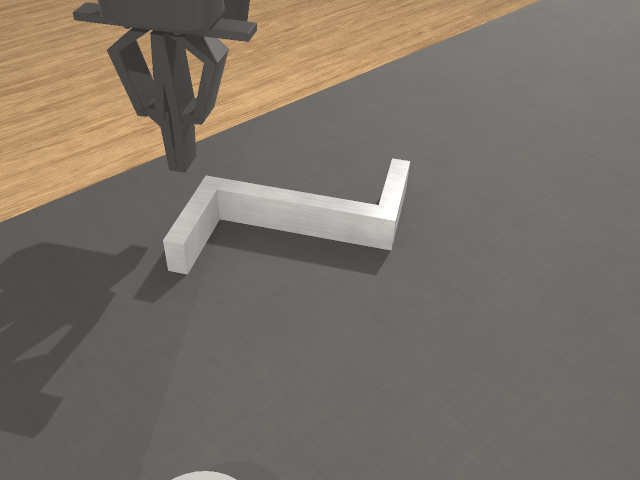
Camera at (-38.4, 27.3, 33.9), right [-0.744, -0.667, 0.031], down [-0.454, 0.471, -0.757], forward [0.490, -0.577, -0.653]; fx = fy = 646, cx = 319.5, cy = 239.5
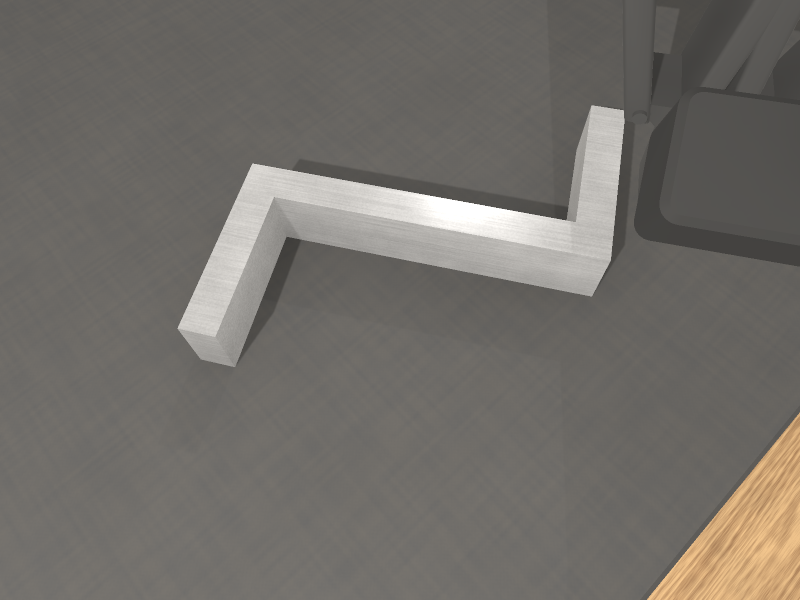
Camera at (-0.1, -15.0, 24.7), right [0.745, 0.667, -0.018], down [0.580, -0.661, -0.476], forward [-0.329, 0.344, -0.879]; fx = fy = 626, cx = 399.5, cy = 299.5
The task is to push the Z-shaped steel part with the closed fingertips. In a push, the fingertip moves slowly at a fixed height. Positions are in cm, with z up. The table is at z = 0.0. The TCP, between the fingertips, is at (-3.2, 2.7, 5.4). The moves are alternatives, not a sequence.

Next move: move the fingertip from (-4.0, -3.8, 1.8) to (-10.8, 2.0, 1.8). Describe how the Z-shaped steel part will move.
It slides, and turns counterclockwise by about 35° (seen from above).

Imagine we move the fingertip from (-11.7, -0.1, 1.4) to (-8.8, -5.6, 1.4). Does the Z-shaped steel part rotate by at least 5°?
No

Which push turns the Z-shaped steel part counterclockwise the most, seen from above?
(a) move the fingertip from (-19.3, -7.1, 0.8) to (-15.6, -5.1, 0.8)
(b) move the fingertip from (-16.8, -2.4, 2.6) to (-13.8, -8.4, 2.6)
(b)

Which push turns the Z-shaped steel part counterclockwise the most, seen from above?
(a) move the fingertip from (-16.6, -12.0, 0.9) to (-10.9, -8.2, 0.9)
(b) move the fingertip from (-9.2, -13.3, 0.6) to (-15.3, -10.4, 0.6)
(a)

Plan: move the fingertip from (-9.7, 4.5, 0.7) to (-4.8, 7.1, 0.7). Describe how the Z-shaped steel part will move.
It slides, and turns clockwise by about 10° (seen from above).

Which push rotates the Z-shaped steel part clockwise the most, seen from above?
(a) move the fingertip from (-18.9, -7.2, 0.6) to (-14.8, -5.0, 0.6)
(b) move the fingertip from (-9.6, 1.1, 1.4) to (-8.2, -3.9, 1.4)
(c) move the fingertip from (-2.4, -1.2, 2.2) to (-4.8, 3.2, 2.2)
(b)

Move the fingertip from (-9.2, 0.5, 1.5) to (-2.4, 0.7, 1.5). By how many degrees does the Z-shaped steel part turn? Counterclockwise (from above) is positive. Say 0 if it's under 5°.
-13

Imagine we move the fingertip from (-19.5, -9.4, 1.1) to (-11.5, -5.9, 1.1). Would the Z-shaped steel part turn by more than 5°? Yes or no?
Yes
